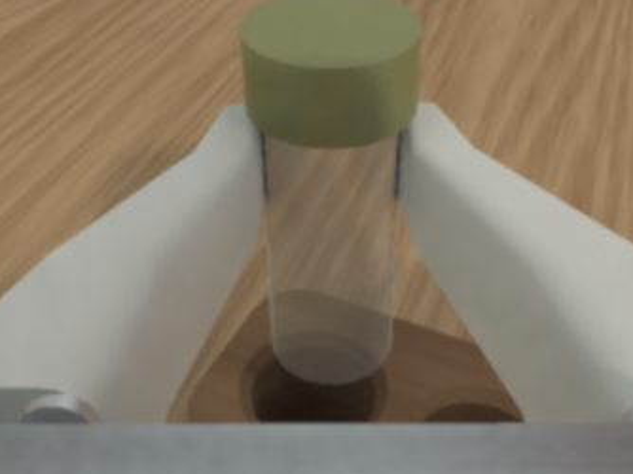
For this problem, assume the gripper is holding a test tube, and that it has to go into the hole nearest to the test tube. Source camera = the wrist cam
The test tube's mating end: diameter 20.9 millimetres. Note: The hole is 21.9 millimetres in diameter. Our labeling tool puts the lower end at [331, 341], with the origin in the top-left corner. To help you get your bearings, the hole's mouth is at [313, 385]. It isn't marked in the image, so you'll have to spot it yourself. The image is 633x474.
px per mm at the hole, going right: 5.8
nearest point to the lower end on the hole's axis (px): [312, 363]
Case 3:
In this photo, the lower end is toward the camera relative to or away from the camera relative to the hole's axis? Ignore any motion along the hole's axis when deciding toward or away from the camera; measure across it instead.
away
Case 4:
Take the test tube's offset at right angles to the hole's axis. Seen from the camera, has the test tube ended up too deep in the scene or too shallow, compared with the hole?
Too deep
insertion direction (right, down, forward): [0.03, 0.86, 0.52]
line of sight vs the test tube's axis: 44 degrees
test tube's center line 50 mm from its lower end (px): [330, 93]
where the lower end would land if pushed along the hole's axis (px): [331, 363]
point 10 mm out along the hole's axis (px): [312, 344]
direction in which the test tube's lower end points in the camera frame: [0.03, 0.86, 0.52]
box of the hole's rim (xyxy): [250, 338, 376, 439]
